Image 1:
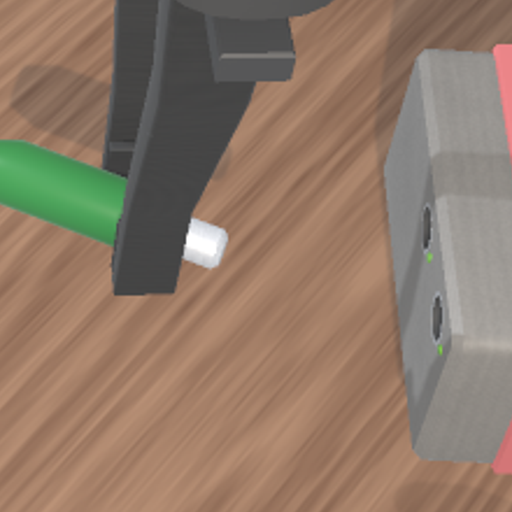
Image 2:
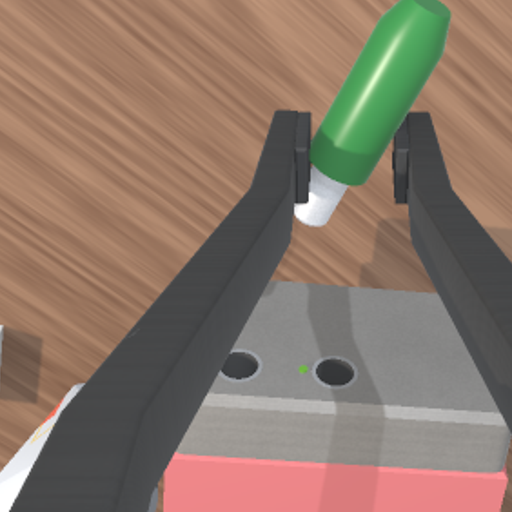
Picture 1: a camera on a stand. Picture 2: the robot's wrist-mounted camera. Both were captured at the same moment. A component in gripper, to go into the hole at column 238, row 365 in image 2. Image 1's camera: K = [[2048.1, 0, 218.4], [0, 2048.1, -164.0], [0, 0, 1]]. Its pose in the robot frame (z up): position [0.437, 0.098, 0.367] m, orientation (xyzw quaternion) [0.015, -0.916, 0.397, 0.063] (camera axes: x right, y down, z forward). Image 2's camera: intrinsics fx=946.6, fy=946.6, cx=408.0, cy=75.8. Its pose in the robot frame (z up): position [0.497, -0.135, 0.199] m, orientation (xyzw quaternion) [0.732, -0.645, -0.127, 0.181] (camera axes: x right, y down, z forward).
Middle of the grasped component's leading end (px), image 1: (223, 251)
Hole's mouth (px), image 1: (437, 318)
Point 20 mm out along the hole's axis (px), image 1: (335, 312)
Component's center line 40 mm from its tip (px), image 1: (33, 180)
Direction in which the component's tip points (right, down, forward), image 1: [0.94, 0.32, -0.14]
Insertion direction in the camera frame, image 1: [0.99, 0.08, 0.10]
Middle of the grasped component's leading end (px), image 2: (306, 216)
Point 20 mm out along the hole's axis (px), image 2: (244, 292)
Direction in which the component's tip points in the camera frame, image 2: [-0.47, 0.80, 0.37]
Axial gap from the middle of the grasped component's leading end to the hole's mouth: 41.8 mm
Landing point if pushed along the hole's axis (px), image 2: (289, 375)
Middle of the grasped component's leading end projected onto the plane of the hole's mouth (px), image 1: (433, 263)

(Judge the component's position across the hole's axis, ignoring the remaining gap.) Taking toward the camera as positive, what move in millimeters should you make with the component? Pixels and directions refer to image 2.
-2.4 mm

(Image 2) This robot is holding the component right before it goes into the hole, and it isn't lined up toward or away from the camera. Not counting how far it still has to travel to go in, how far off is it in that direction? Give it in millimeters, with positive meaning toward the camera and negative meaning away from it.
+2.4 mm

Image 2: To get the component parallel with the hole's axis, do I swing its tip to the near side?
Yes

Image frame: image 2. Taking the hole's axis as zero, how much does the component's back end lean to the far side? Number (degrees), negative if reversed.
-2

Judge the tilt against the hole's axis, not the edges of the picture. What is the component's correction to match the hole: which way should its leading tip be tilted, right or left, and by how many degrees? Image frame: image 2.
Right, 20 degrees

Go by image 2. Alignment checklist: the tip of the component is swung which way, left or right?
left

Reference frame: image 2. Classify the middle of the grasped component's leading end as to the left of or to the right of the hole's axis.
Right

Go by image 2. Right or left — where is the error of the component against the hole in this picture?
Right

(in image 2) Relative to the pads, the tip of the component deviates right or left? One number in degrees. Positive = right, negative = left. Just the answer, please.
-26

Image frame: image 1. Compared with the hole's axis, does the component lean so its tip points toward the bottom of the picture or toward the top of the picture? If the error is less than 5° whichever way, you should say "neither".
Down

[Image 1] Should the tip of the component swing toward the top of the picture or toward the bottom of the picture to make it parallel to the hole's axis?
Up
